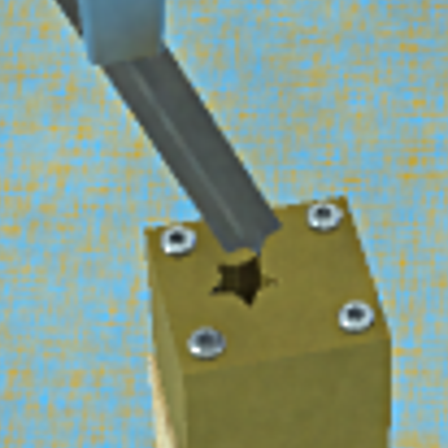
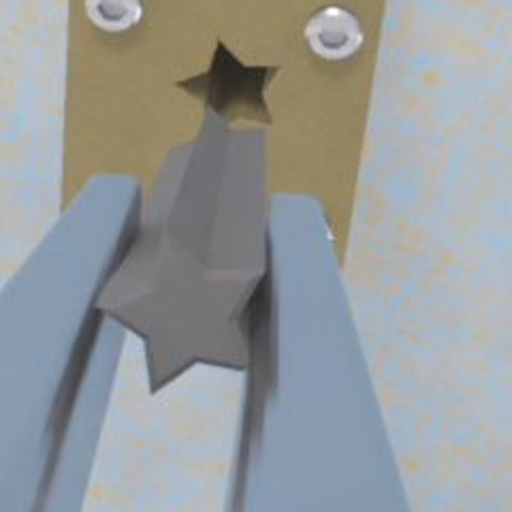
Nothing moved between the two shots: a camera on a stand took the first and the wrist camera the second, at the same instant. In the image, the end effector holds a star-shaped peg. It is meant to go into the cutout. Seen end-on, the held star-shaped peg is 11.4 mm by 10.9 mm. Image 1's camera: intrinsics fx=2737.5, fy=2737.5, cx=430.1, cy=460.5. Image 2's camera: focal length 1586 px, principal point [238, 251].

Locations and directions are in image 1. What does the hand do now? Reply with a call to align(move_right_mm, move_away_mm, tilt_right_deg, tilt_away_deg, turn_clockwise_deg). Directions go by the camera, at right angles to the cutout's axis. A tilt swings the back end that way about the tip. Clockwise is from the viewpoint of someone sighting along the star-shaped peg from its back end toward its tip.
align(-2.3, -0.4, 22, 2, 1)
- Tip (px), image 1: [253, 235]
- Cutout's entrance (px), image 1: [242, 279]
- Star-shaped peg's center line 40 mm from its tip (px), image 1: [161, 94]
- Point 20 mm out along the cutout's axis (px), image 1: [239, 204]
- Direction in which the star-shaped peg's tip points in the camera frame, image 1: [0.35, 0.54, 0.77]
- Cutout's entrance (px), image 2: [231, 91]
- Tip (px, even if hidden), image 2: [220, 154]
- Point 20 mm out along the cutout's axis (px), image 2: [214, 173]
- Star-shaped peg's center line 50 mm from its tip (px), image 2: [204, 230]
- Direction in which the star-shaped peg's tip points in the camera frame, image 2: [0.02, -0.19, 0.98]
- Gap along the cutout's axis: 11 mm
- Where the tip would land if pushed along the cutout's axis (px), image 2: [229, 108]
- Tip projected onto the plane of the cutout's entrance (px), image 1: [255, 277]

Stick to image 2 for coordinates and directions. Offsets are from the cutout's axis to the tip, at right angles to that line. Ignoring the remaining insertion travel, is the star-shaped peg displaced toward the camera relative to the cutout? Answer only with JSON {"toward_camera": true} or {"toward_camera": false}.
{"toward_camera": false}

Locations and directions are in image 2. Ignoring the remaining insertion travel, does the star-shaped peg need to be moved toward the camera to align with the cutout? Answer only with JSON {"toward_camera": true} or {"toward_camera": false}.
{"toward_camera": true}

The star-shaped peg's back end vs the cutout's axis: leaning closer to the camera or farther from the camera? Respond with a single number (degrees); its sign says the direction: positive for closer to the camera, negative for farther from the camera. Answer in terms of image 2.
22

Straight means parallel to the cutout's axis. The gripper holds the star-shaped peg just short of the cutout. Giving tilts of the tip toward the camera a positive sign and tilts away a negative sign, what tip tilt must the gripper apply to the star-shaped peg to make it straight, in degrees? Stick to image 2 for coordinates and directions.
+22°
